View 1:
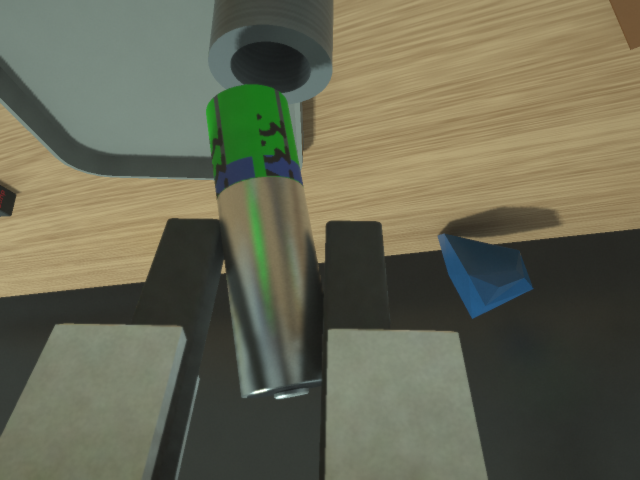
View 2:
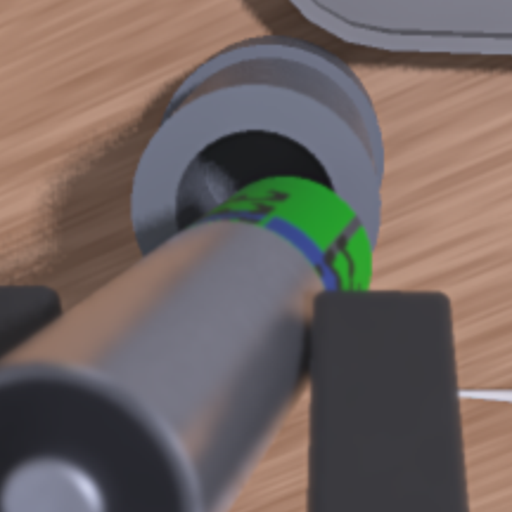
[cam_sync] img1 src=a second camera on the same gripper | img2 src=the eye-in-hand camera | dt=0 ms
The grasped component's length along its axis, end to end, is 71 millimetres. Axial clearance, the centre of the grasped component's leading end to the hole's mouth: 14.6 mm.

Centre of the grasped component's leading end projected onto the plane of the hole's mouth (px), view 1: (251, 62)
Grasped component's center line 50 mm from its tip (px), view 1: (276, 298)
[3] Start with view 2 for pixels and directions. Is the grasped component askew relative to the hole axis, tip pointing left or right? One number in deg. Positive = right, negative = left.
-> 12
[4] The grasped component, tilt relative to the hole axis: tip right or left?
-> Right
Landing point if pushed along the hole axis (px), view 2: (292, 233)
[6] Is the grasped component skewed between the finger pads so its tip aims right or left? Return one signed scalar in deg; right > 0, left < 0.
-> 12
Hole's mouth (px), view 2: (256, 211)
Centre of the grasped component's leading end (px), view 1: (247, 109)
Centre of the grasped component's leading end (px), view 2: (289, 260)
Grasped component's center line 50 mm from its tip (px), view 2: (152, 403)
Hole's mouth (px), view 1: (270, 69)
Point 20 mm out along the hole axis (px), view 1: (266, 134)
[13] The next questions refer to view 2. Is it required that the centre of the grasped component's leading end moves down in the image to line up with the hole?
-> No
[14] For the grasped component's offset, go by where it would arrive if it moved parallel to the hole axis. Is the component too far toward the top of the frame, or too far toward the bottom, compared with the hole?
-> Too far toward the bottom
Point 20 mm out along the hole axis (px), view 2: (246, 246)
